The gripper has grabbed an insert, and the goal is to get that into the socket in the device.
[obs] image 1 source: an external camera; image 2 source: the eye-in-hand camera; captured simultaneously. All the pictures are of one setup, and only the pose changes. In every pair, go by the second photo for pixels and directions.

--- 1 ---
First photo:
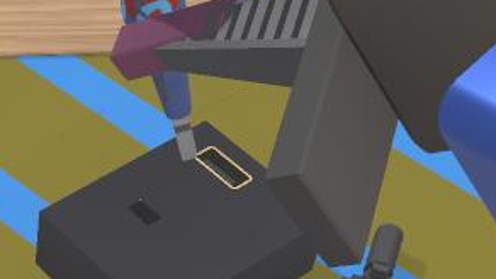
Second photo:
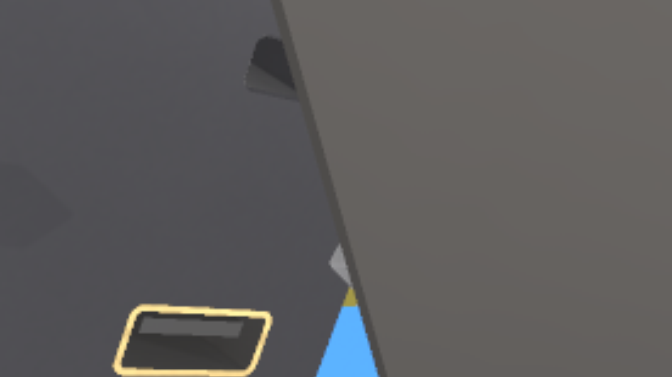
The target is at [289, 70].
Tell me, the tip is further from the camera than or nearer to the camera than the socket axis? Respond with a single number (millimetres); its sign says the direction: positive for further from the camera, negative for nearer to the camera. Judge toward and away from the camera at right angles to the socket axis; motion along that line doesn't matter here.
3.2
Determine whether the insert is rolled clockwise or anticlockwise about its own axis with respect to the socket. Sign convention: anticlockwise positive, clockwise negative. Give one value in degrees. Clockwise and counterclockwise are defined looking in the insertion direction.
-31.3
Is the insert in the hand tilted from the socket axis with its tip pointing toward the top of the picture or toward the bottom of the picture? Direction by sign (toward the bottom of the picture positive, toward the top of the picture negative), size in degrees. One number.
17.5
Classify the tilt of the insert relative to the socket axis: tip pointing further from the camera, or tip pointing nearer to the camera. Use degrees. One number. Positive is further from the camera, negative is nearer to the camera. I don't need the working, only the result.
-2.1
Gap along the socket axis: 13.1 mm

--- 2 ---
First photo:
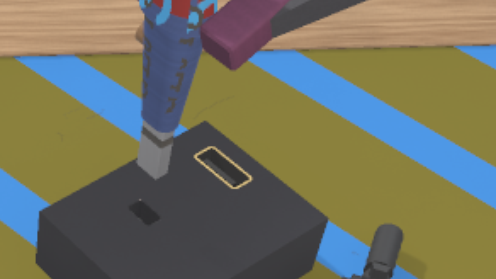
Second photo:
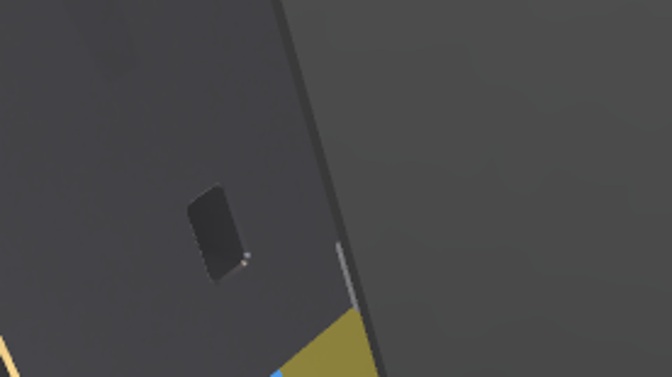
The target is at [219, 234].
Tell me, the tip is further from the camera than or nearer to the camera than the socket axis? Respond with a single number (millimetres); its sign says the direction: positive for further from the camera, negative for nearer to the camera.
0.0
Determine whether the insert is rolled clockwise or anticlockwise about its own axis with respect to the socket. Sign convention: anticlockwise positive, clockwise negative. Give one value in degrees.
0.0
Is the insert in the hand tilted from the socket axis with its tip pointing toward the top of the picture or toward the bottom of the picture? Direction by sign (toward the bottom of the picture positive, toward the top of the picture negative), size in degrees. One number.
0.0
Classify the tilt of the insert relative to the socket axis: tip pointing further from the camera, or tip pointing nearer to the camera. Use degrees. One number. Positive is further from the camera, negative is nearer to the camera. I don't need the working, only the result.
0.0
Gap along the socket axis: 13.3 mm

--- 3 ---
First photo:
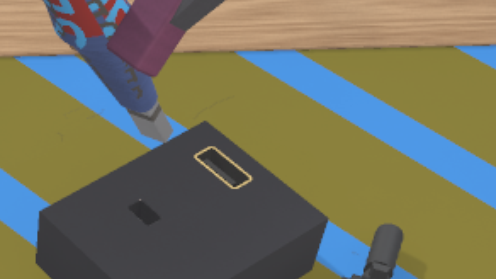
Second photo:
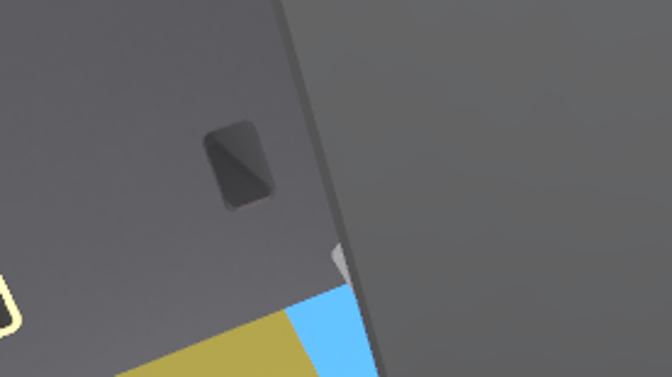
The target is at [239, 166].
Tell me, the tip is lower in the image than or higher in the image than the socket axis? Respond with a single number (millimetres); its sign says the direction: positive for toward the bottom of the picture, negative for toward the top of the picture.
0.0
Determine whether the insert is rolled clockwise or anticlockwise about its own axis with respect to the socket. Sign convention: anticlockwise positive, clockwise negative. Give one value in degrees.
15.5
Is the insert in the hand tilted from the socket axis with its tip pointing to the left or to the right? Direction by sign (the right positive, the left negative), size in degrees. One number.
-28.2
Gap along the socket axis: 23.6 mm

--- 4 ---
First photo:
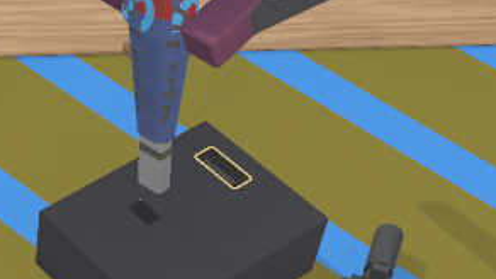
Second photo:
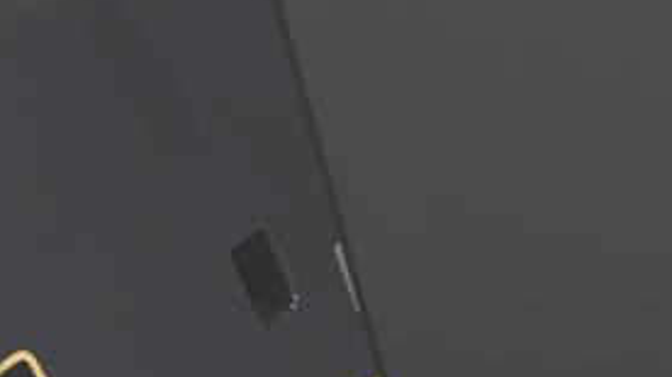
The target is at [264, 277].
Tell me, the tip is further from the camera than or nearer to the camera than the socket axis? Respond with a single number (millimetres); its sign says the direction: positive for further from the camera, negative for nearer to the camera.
-0.7
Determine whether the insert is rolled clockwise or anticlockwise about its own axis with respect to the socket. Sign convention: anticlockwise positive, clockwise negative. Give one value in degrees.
4.4
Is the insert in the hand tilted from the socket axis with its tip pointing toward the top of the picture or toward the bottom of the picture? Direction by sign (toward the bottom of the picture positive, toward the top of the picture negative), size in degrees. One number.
-6.2
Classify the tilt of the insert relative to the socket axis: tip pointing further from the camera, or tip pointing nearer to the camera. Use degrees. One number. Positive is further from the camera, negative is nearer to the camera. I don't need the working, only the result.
-4.3
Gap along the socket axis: 9.8 mm

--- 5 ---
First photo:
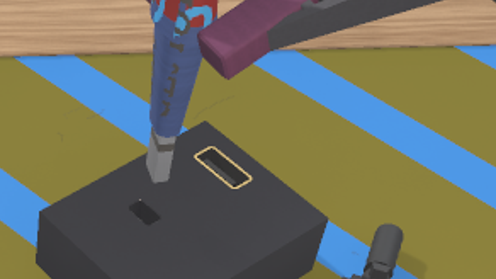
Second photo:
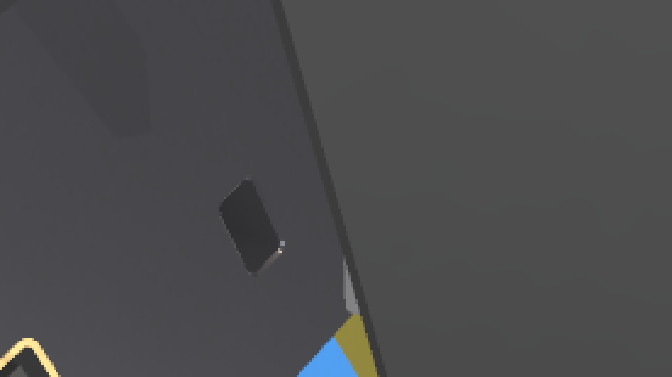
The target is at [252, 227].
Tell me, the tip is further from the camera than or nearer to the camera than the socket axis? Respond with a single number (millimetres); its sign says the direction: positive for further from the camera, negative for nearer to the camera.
-1.2
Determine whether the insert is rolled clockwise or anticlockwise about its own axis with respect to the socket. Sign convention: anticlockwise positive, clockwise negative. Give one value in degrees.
-26.7
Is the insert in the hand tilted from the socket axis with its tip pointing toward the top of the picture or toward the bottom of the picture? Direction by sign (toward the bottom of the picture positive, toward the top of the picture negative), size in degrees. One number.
0.0
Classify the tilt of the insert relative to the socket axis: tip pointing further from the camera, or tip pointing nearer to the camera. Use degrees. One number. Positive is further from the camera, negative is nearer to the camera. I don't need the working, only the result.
0.0
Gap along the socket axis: 11.3 mm
